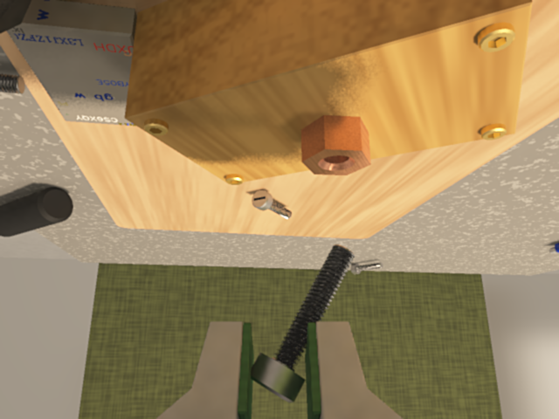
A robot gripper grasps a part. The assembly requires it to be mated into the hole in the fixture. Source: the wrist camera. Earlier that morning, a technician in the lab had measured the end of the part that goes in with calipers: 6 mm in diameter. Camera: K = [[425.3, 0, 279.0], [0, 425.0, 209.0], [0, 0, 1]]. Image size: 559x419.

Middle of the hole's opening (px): [336, 163]
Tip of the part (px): [344, 250]
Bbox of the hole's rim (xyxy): [323, 157, 349, 168]
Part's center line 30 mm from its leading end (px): [282, 365]
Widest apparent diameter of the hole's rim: 26 px
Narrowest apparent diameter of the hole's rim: 10 px
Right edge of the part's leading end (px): [355, 255]
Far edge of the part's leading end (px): [343, 254]
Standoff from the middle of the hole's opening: 22.9 mm
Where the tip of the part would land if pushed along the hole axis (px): [340, 163]
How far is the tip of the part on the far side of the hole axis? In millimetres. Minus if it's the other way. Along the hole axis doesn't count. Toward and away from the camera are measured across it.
0.3
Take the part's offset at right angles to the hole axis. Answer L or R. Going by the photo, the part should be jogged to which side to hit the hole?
L
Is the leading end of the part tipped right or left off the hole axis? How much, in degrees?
Right, 29°
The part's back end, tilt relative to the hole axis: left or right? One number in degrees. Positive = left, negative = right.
29
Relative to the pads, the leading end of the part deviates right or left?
Right
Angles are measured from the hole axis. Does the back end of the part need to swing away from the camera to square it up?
Yes
